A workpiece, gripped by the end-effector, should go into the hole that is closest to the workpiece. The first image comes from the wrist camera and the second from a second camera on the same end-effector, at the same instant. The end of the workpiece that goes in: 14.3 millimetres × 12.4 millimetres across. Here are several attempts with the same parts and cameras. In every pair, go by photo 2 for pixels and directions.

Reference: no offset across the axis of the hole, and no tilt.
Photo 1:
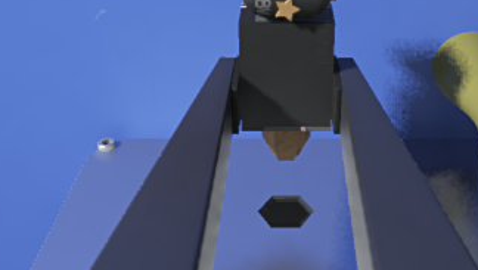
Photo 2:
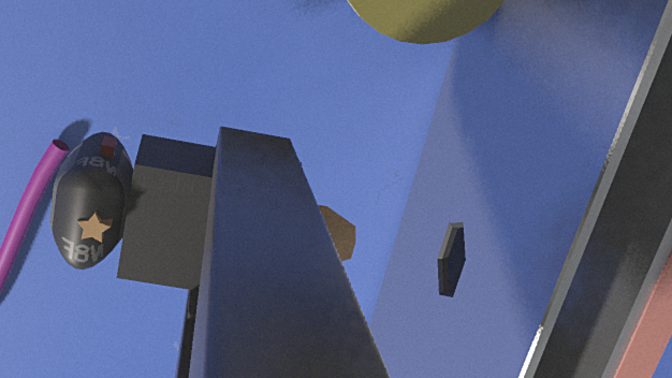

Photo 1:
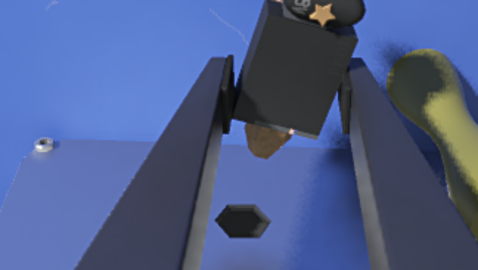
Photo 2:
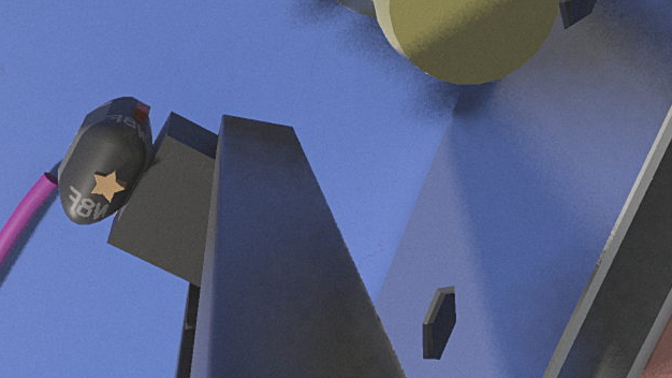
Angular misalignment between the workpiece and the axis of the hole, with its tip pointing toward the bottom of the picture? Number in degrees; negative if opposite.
10
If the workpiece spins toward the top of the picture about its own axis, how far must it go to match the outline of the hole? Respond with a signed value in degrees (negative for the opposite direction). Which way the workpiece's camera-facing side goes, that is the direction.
4
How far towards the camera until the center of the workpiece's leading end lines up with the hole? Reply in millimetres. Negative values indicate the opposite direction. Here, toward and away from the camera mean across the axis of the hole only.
2
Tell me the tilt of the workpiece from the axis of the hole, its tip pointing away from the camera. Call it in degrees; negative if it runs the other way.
5
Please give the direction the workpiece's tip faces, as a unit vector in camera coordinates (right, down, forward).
[0.87, 0.45, 0.21]

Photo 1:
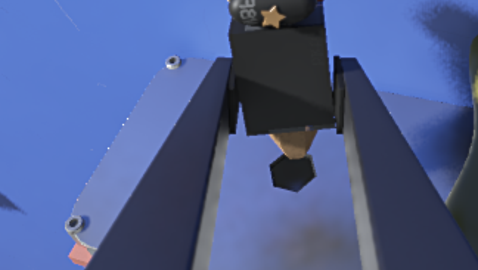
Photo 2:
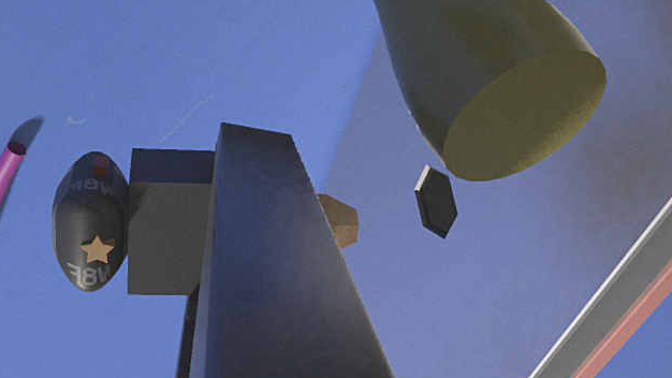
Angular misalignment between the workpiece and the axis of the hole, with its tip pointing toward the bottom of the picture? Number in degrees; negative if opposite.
11
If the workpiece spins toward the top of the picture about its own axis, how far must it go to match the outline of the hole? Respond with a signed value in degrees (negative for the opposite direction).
-21
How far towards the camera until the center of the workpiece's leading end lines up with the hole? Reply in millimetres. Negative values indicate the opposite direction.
-11
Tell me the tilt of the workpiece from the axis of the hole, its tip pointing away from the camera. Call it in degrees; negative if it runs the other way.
-14
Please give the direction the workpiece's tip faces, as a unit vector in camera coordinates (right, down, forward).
[0.99, 0.03, 0.12]

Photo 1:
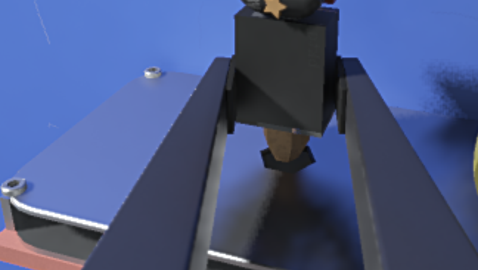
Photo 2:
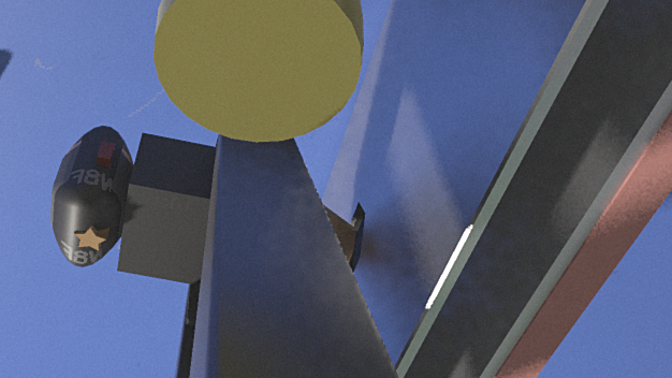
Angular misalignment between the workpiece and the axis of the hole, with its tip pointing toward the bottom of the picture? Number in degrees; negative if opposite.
0
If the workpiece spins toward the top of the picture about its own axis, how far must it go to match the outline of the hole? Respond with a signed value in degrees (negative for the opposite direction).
0
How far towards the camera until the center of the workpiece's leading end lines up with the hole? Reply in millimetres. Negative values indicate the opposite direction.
0
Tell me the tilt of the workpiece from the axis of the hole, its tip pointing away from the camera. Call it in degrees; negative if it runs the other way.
0
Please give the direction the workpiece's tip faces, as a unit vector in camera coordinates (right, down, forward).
[0.98, 0.19, 0.08]

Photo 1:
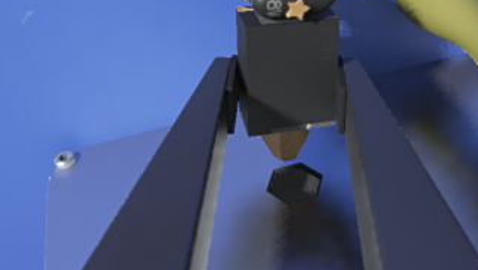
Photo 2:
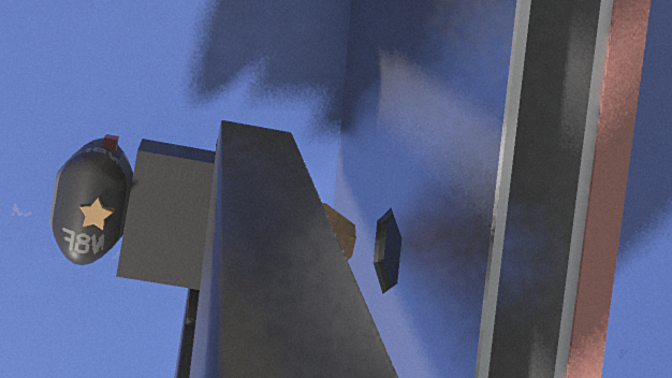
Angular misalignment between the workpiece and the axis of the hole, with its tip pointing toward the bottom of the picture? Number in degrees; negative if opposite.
8
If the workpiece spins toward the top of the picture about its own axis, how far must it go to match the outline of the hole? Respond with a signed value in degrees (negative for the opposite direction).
3
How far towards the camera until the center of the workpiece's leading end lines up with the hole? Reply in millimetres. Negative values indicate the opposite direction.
7
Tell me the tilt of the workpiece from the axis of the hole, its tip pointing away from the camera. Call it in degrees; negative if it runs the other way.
-4
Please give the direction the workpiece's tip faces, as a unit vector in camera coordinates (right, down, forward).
[0.98, 0.17, 0.10]

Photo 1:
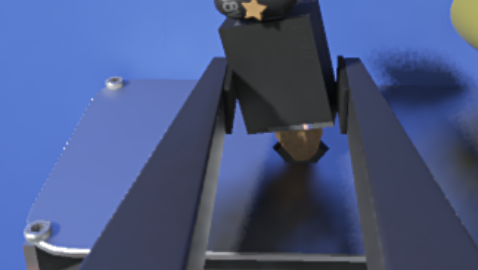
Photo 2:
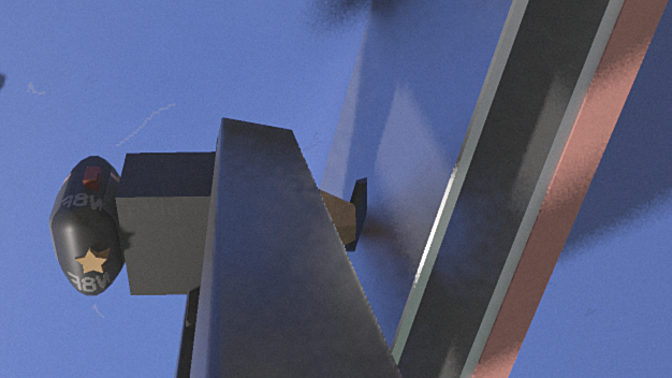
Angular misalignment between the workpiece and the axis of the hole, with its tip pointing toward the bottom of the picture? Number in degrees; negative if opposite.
-12
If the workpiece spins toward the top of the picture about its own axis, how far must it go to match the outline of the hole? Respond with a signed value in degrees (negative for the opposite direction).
11
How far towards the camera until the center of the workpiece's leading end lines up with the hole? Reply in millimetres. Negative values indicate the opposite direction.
-5
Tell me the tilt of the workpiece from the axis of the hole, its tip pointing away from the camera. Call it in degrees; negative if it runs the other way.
-9
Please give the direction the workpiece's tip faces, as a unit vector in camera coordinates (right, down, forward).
[1.00, -0.01, -0.03]
